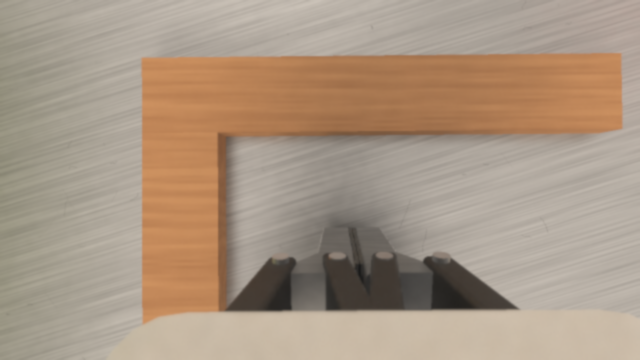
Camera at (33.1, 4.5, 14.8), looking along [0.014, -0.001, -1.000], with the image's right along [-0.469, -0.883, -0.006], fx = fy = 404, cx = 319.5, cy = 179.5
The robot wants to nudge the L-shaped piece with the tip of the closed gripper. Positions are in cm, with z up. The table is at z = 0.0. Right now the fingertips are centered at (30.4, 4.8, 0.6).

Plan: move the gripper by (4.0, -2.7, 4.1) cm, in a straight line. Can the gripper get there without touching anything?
Yes.

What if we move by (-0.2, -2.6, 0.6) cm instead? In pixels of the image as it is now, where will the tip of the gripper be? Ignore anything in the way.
(423, 232)
